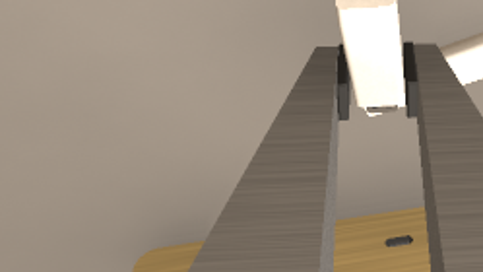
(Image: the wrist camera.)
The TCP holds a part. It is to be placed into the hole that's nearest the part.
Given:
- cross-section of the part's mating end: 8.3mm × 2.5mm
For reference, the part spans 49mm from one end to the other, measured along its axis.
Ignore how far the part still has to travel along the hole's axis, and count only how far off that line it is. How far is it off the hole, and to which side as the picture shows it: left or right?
5.5 mm to the left
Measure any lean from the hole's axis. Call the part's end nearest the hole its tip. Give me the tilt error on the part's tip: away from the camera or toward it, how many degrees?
Away from the camera, 14°
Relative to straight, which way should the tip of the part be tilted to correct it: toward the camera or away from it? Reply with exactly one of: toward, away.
toward
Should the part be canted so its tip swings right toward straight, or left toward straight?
Left
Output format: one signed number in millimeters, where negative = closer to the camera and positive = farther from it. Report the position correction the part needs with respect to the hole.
-1.3
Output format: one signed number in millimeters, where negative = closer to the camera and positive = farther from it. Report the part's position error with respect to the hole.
1.3
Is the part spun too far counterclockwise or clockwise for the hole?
Clockwise
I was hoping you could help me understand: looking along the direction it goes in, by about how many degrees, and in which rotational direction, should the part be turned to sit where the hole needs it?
8° counterclockwise
